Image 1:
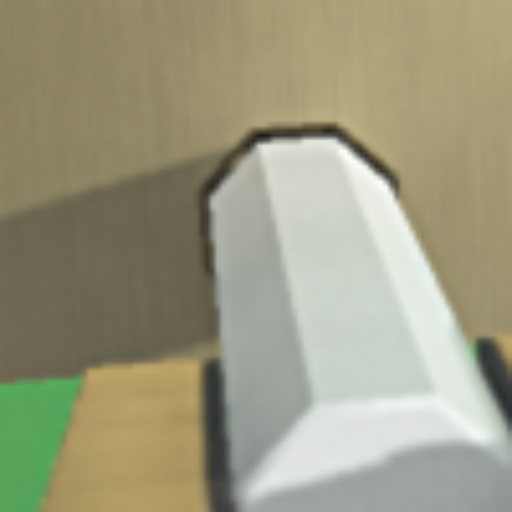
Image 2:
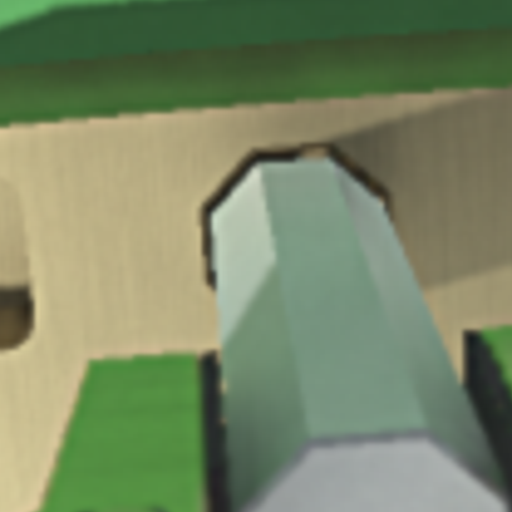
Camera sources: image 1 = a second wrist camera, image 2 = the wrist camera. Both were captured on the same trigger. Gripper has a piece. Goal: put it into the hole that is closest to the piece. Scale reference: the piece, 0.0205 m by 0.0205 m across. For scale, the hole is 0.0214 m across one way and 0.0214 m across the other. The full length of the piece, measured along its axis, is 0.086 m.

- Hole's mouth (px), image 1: (300, 222)
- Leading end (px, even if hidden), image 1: (301, 225)
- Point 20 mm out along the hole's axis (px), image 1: (312, 271)
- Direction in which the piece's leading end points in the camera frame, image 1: [-0.02, -0.35, 0.94]
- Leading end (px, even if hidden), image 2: (298, 242)
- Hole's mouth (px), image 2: (298, 238)
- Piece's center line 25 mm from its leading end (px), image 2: (314, 306)
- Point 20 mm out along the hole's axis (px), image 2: (310, 286)
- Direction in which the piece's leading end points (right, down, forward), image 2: [-0.01, -0.36, 0.93]
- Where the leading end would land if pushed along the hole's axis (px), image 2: (298, 239)
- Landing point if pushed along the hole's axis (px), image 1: (300, 221)
